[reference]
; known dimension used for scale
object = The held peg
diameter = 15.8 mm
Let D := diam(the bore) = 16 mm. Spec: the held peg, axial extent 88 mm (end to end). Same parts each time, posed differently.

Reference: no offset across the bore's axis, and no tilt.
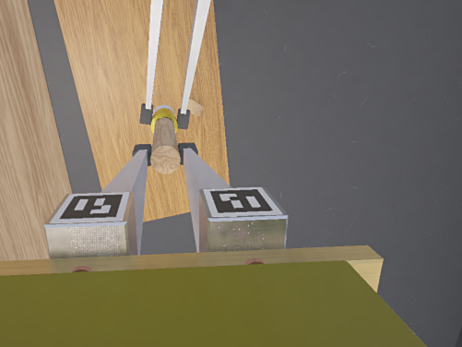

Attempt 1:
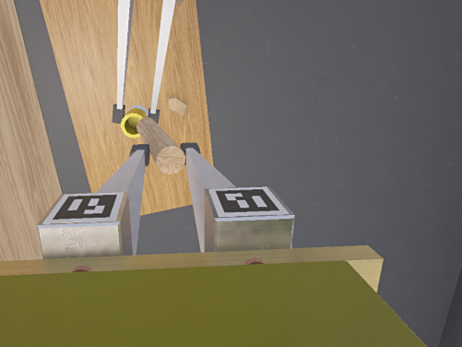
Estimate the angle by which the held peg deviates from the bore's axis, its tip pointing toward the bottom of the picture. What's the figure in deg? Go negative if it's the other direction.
0
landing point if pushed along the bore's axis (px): x=147, y=121
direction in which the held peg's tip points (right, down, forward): [-0.23, -0.29, 0.93]

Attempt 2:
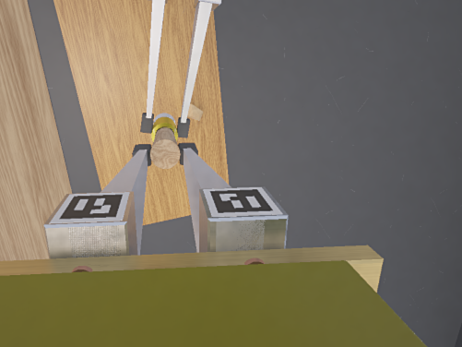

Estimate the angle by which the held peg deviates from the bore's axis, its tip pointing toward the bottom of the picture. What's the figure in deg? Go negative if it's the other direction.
7
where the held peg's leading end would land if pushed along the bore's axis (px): x=164, y=135
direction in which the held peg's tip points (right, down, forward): [-0.03, -0.17, 0.99]

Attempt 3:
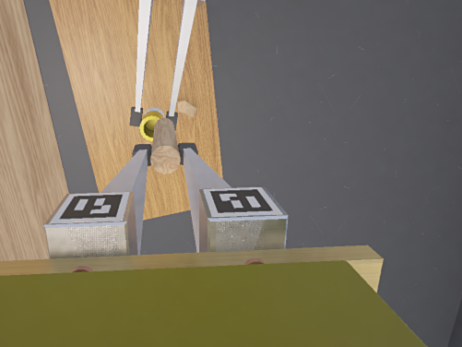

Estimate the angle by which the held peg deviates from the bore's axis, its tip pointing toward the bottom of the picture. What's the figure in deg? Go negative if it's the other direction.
0
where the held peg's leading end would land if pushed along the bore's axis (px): x=164, y=123
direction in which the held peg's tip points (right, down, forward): [-0.04, -0.29, 0.96]

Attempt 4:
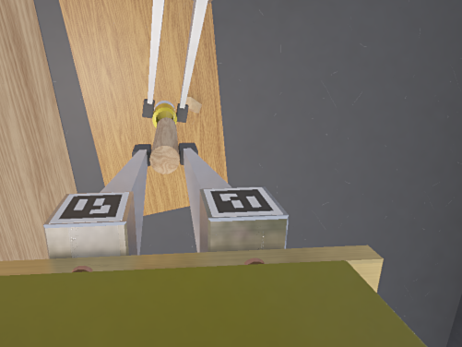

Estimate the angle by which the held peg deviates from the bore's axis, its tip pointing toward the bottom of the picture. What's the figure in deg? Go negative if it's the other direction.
0
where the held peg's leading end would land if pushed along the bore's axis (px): x=166, y=121
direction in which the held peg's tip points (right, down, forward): [-0.02, -0.29, 0.96]

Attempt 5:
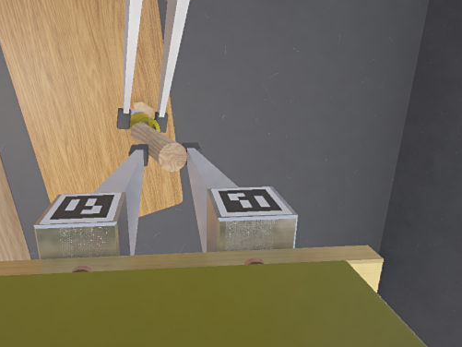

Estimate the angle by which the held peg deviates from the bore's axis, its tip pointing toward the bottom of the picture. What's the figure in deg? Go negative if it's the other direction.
3
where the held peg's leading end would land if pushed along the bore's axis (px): x=140, y=132
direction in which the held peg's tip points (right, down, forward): [-0.30, -0.23, 0.92]

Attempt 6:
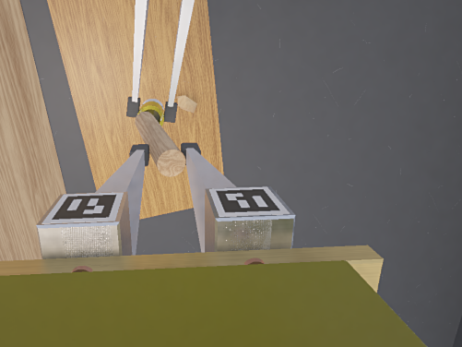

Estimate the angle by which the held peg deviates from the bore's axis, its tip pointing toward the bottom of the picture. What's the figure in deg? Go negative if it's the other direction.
-5
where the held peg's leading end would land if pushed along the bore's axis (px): x=145, y=120
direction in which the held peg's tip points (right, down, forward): [-0.25, -0.36, 0.90]

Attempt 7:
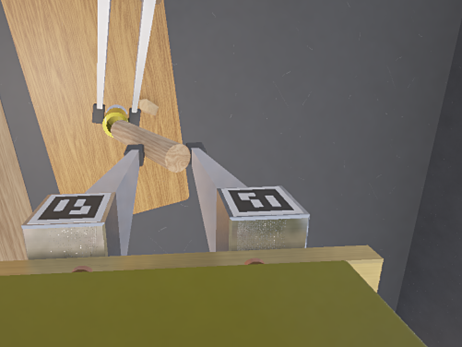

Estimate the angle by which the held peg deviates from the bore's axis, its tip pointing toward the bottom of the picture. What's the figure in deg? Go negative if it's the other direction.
0
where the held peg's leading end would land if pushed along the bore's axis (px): x=120, y=124
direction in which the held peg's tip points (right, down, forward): [-0.50, -0.25, 0.83]
